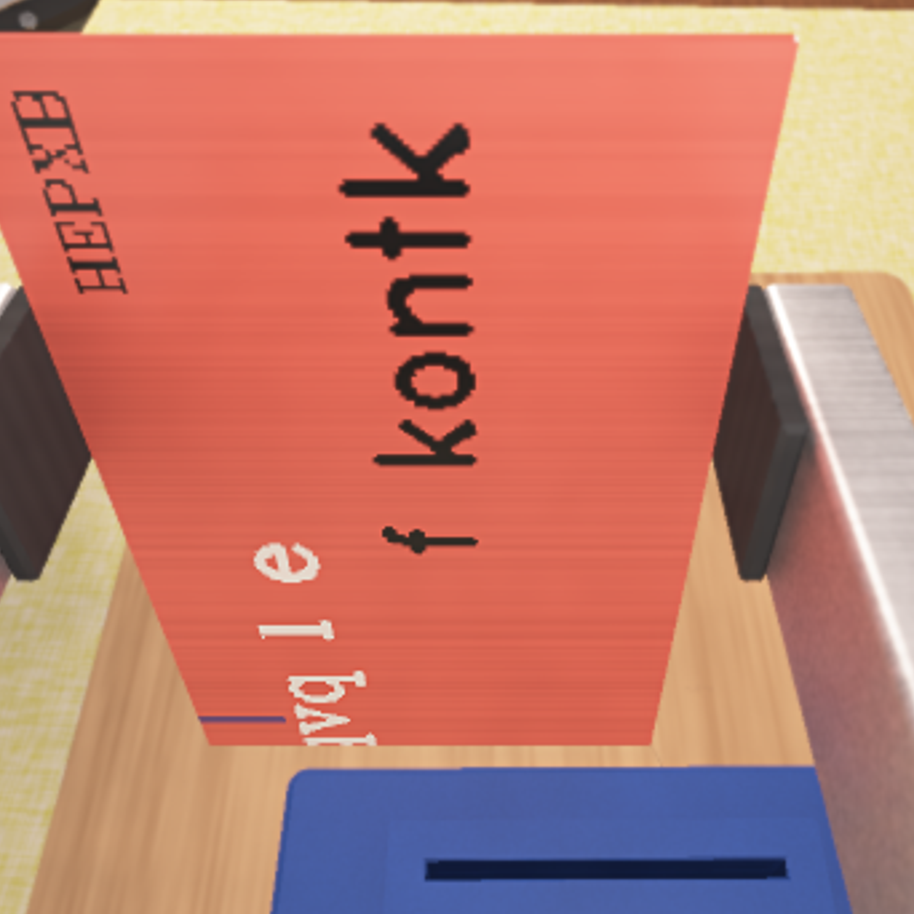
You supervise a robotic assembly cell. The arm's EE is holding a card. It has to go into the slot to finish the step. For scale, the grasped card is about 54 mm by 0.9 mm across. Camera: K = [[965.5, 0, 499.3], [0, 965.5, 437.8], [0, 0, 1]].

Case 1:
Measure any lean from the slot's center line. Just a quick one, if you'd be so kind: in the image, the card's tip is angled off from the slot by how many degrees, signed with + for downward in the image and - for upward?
+9°
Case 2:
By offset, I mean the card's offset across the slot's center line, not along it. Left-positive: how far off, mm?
24 mm
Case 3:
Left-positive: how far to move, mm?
-24 mm
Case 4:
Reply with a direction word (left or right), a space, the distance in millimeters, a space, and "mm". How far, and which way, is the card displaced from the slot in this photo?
left 24 mm
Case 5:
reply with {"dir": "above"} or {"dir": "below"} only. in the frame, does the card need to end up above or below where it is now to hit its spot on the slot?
{"dir": "below"}
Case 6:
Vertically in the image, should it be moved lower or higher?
Lower
